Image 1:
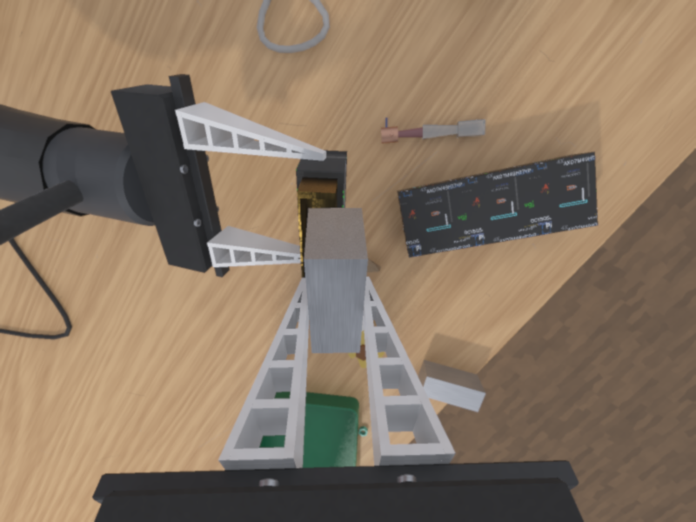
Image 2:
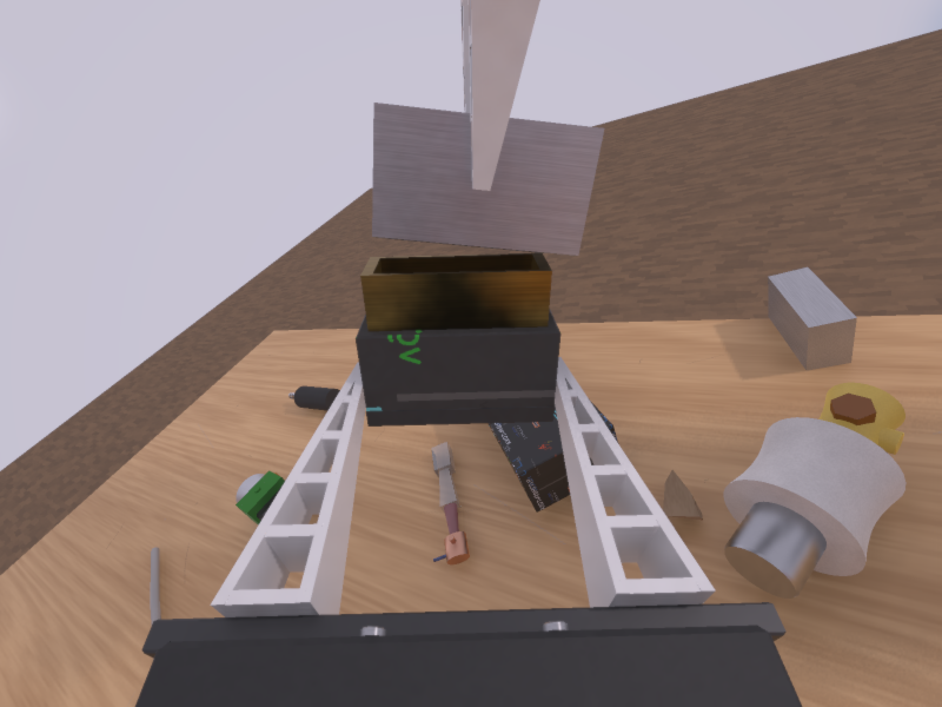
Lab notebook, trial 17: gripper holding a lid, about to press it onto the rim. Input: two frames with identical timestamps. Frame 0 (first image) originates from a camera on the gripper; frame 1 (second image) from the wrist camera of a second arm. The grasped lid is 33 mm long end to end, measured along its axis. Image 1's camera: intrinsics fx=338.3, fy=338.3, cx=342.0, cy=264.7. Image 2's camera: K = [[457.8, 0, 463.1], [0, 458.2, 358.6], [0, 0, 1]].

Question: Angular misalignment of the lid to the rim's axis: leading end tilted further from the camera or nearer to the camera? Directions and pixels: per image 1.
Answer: nearer
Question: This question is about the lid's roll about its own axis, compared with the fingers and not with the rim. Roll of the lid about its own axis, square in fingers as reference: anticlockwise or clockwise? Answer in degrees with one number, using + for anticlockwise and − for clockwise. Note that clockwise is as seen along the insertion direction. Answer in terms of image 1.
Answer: -1
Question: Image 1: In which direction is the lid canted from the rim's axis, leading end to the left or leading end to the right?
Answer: left
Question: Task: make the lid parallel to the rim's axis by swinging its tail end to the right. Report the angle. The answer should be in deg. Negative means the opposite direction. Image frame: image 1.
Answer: -5
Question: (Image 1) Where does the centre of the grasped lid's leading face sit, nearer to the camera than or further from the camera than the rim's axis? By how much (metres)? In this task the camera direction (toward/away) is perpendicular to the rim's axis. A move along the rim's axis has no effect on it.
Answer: further, 0.0045 m
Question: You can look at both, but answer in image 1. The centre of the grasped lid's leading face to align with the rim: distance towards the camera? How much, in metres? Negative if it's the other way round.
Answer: 0.0045
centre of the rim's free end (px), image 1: (317, 243)
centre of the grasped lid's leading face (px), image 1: (335, 259)
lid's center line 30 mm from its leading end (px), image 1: (335, 307)
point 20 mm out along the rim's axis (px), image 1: (312, 268)
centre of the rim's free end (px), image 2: (456, 263)
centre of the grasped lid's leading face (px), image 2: (474, 239)
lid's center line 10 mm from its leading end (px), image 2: (478, 204)
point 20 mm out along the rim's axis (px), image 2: (454, 190)
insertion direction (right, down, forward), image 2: [0.02, 0.87, 0.50]
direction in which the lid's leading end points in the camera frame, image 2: [-0.10, 0.90, 0.43]
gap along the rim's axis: 0.0044 m
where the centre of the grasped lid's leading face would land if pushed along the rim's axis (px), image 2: (474, 253)
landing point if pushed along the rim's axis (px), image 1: (335, 254)
